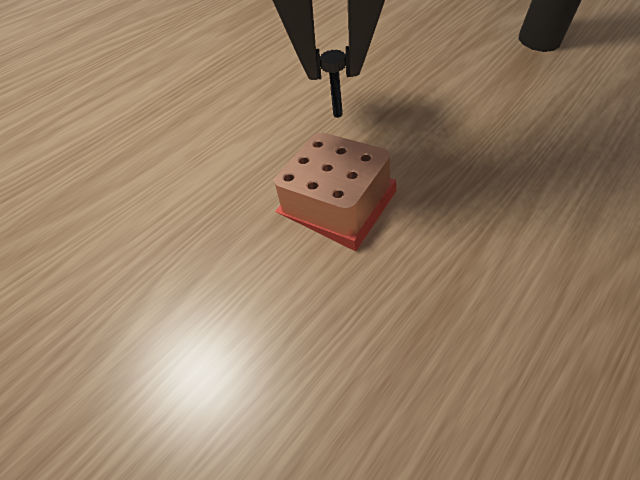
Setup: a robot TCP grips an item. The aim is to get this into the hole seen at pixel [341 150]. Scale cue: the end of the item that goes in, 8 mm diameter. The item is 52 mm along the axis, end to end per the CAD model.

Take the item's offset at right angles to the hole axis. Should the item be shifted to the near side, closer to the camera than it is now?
Yes

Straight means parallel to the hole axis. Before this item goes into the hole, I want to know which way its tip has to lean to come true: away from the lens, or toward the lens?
Toward the lens

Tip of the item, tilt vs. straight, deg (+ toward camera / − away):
-2.6°

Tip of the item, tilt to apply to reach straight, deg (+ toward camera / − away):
2.6°
